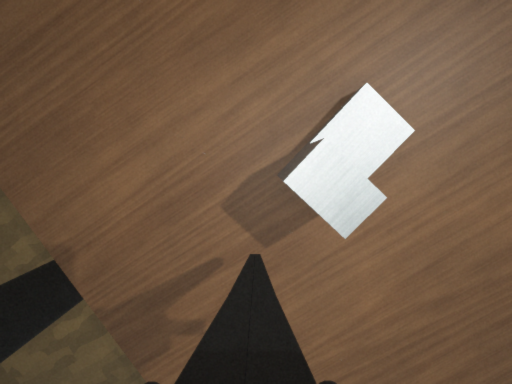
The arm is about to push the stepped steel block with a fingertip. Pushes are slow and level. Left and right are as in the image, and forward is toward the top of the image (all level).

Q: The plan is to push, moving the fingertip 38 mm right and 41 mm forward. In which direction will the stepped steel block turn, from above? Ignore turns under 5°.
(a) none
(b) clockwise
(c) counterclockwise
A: a

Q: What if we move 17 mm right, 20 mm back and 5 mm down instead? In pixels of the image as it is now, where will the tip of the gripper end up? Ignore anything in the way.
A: [281, 285]

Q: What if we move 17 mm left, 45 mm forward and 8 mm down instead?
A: [228, 182]

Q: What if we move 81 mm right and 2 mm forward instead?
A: [391, 255]
